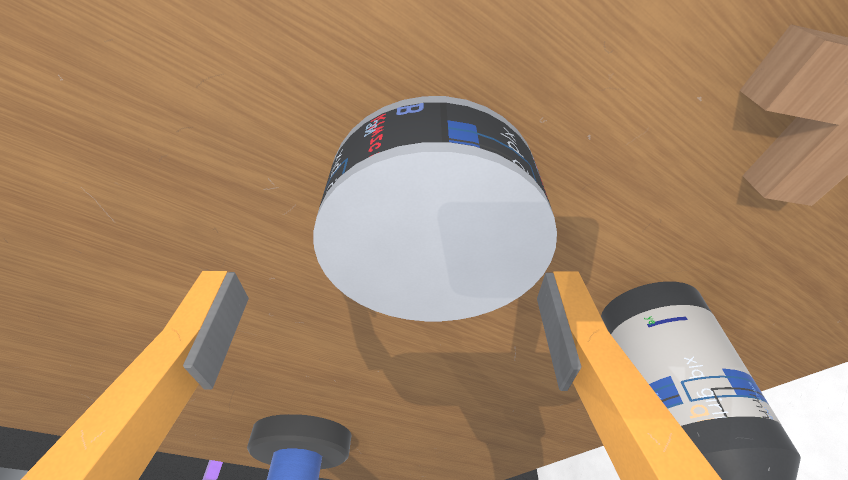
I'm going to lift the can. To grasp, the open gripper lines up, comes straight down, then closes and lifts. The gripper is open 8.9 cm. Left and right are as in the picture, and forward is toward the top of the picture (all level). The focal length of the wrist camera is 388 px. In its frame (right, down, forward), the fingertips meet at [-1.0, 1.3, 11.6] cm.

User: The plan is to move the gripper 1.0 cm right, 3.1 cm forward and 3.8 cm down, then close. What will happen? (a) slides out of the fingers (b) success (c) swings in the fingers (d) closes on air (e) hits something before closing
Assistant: a

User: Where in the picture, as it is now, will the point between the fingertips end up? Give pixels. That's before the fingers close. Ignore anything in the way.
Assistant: [423, 127]
